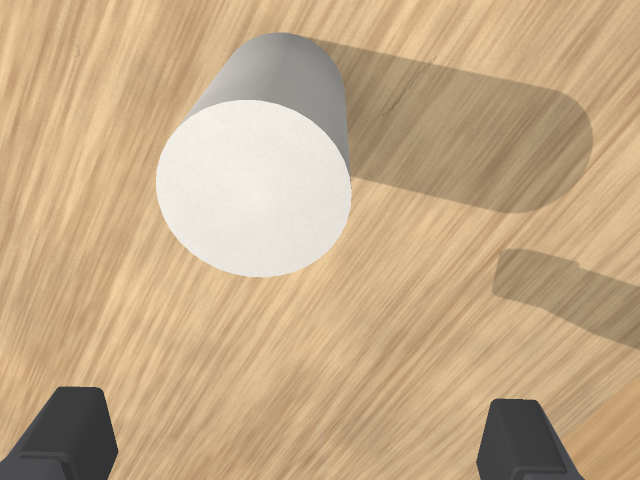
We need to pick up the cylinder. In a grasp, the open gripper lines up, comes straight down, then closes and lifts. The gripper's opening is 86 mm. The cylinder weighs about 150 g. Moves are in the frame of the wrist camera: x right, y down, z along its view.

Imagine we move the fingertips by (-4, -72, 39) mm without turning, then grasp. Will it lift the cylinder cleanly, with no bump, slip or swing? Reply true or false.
true

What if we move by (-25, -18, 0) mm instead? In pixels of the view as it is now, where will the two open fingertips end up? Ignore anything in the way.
(6, 343) and (376, 354)

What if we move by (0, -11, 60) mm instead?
(178, 332) and (430, 338)

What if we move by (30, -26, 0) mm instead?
(240, 311) and (611, 321)

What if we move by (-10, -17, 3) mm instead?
(74, 344) and (436, 354)

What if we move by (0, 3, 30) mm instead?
(151, 397) and (451, 406)

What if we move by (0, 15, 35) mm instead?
(156, 434) and (447, 442)

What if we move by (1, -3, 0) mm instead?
(115, 409) and (486, 420)
